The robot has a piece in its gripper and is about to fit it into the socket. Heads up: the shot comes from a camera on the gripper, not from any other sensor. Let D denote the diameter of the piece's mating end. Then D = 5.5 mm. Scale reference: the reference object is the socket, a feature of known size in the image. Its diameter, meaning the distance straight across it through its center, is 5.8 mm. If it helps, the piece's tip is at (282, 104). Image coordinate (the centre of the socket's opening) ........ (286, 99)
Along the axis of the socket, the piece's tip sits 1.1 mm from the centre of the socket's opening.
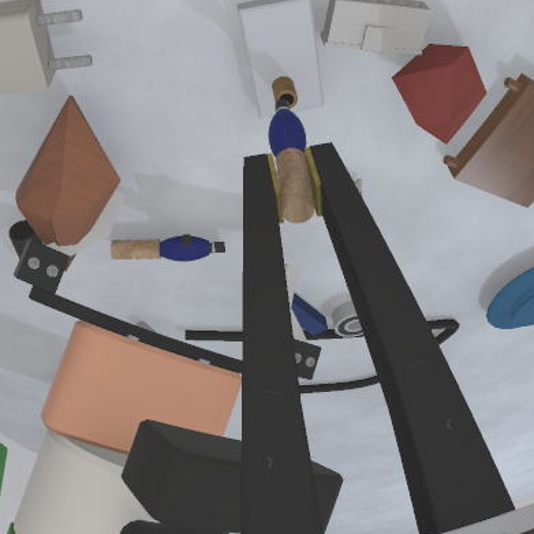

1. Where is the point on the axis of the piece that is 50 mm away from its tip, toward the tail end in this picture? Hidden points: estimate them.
(296, 197)
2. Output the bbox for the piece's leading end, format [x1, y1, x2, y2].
[274, 98, 289, 110]
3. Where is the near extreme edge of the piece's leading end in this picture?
(280, 98)
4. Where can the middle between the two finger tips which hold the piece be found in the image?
(289, 166)
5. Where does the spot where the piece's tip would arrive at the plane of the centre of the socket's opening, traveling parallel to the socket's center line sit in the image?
(281, 103)
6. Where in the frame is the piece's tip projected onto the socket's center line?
(286, 101)
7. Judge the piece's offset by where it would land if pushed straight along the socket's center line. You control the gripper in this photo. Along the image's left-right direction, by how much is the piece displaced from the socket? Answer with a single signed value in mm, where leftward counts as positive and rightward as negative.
+2.0 mm
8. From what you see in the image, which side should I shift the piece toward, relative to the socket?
The right
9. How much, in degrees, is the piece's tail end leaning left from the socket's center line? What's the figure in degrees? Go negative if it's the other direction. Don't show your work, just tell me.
2.3
